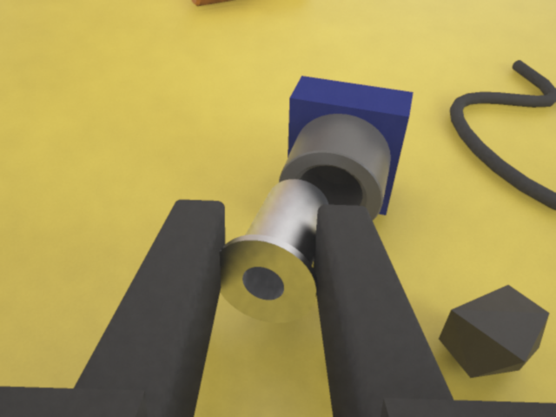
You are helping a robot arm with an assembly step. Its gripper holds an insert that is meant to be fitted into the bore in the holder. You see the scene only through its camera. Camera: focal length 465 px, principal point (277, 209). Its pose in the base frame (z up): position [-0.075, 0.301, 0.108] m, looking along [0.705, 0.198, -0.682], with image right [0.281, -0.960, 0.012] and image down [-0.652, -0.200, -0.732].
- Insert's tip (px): (297, 207)
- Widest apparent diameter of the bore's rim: 66 px
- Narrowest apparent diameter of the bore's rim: 49 px
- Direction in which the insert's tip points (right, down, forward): [0.27, -0.53, 0.80]
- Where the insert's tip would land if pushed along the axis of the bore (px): (303, 192)
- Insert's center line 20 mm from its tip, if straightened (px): (277, 259)
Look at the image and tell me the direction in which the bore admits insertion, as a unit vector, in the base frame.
[1.00, 0.00, 0.00]
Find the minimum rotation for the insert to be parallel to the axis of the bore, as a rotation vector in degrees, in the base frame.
[0, -9, 0]
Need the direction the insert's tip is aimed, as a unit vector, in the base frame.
[0.99, 0.00, -0.15]
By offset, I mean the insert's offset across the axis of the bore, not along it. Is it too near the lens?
No
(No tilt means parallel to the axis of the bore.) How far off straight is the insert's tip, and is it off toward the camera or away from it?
9°, away from the camera
